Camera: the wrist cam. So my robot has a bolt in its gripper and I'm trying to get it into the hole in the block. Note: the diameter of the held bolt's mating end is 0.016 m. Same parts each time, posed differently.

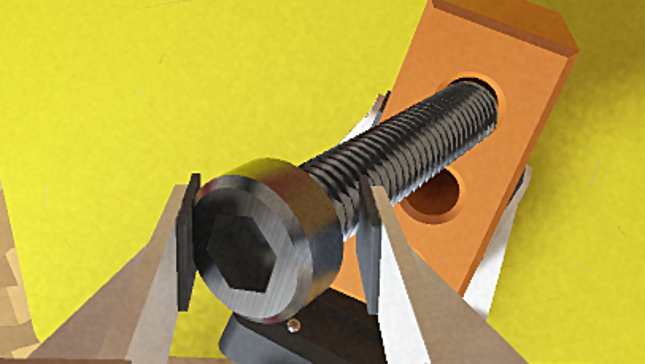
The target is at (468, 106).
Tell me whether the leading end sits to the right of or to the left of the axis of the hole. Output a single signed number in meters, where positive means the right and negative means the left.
0.000
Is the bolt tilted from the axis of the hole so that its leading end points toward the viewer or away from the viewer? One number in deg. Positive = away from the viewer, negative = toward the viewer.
-0.8
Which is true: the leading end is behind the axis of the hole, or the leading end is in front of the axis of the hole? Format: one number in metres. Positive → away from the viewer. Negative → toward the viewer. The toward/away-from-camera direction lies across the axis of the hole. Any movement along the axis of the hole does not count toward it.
-0.007
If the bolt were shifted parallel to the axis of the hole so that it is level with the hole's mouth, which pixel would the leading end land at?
(471, 83)

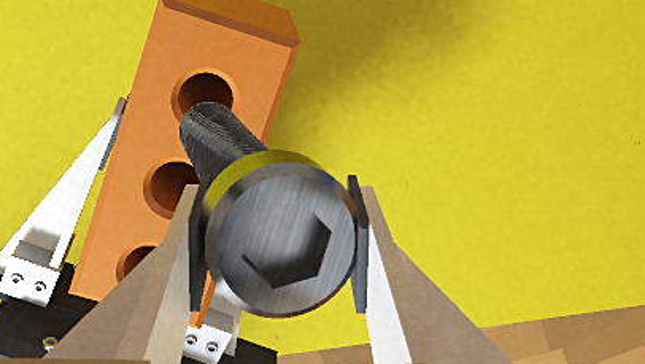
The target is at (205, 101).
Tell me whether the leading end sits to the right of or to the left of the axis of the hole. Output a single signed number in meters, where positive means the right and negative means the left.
0.002
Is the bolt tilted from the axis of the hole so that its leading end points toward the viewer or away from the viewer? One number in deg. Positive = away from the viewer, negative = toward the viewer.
7.5
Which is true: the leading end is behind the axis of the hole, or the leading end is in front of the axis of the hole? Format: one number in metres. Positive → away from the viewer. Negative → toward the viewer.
0.001
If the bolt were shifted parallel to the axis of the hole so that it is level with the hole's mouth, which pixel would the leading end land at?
(211, 105)

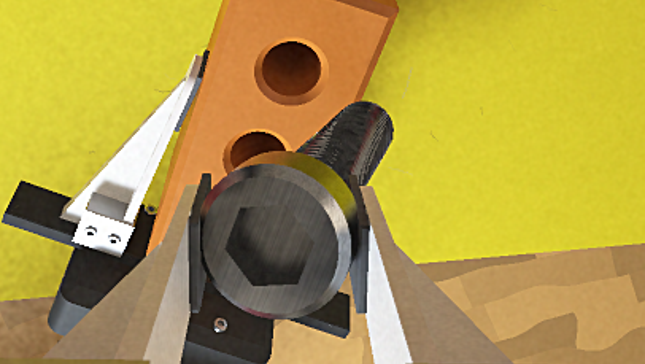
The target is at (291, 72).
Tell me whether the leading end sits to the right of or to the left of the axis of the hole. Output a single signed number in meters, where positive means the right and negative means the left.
0.018
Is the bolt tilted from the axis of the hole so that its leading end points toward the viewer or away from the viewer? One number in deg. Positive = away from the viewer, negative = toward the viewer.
17.9
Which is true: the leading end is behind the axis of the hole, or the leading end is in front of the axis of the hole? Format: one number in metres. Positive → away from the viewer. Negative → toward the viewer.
0.014
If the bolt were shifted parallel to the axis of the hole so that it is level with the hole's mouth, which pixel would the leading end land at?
(360, 110)

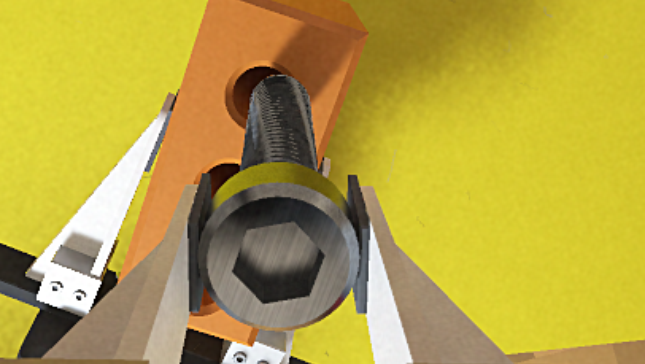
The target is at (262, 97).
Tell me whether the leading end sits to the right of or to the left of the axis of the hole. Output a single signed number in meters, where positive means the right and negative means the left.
0.005
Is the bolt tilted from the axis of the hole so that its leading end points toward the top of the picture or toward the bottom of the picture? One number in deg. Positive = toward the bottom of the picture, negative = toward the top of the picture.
-0.7
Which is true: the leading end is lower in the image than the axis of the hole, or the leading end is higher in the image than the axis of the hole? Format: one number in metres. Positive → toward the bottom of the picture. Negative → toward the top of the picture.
0.001
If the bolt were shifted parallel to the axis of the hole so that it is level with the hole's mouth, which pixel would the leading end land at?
(280, 99)

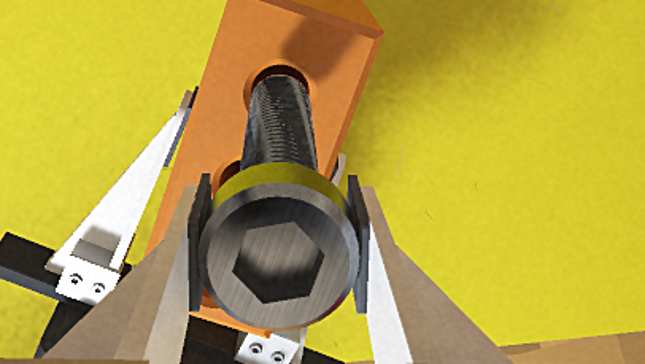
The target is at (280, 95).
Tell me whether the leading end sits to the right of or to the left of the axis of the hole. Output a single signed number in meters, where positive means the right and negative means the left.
0.000
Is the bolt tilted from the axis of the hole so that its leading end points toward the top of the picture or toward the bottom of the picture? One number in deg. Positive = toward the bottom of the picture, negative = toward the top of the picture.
0.0
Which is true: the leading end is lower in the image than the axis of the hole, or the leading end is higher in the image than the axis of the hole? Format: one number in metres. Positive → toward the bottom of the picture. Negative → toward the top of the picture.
0.000
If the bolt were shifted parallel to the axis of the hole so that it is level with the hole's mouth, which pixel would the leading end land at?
(280, 95)

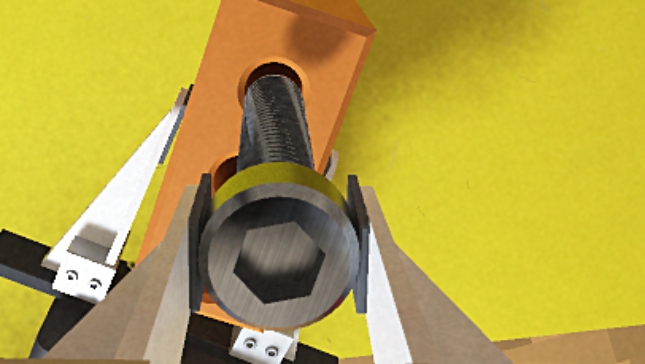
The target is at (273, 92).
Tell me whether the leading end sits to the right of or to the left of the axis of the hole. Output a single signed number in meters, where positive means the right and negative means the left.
0.000
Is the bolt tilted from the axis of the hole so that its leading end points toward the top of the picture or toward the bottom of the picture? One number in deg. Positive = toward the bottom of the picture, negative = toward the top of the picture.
0.0
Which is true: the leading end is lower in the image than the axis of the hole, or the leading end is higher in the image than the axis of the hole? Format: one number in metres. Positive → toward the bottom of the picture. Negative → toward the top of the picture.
0.000
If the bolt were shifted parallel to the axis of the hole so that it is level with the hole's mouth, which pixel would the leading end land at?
(273, 92)

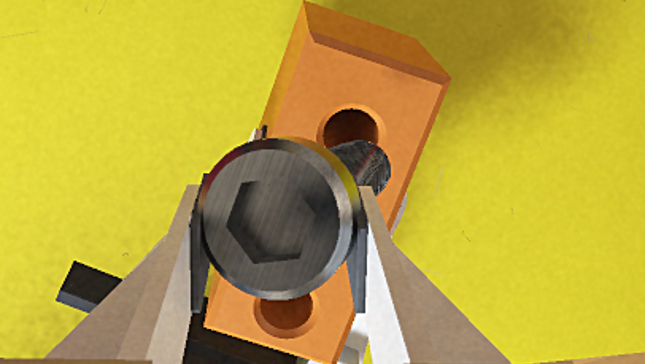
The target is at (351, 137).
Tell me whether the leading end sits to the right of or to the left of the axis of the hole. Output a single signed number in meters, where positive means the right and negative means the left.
0.000
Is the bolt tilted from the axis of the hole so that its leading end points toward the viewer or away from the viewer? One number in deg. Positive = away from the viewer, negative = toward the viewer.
18.4
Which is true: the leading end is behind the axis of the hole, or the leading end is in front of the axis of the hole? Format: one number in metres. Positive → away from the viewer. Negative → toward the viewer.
0.003
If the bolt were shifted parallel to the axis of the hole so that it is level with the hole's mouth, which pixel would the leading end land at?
(355, 146)

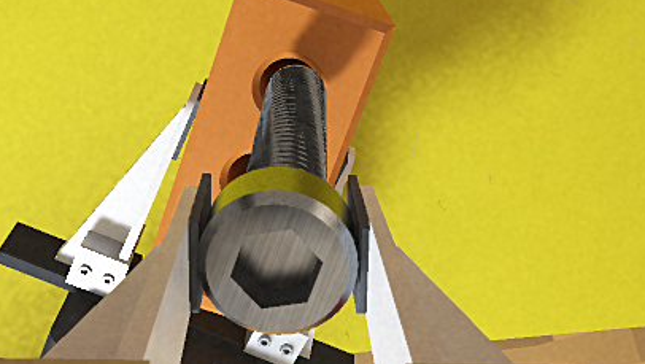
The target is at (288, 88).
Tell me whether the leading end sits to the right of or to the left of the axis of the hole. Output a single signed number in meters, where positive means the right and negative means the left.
0.002
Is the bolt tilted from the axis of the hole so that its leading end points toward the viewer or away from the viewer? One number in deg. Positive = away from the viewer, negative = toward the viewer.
-1.3
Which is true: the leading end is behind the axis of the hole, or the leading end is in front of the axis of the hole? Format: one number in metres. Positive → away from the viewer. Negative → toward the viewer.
-0.001
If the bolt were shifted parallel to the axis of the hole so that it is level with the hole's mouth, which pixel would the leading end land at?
(296, 86)
